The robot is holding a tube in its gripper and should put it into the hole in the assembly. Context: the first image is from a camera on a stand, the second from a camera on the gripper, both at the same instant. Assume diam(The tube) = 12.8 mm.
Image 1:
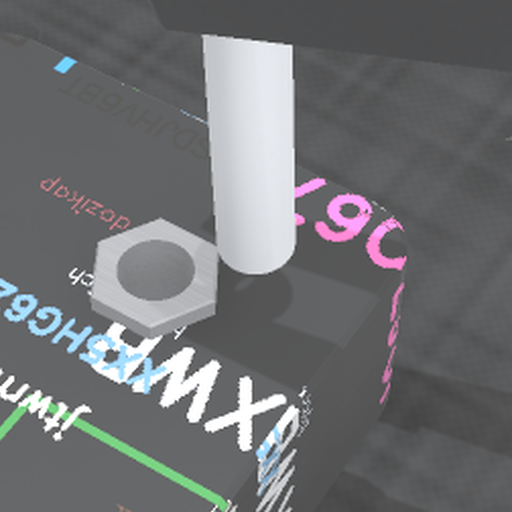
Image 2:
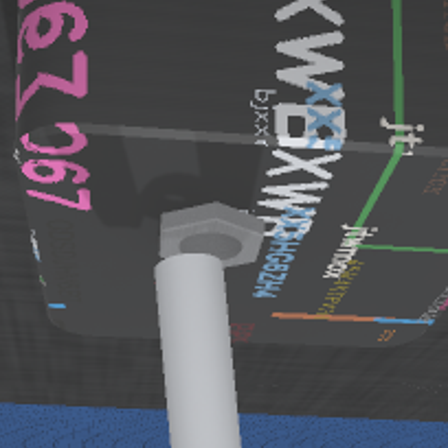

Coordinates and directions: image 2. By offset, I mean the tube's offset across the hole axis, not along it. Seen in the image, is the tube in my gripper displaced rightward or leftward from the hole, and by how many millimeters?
Leftward, 4.3 mm

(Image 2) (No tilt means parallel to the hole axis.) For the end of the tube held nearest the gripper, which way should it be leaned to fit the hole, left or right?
left

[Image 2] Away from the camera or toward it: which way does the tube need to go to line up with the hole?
away

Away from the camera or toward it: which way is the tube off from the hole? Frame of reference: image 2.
toward

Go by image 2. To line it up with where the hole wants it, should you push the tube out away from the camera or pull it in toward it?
Push out
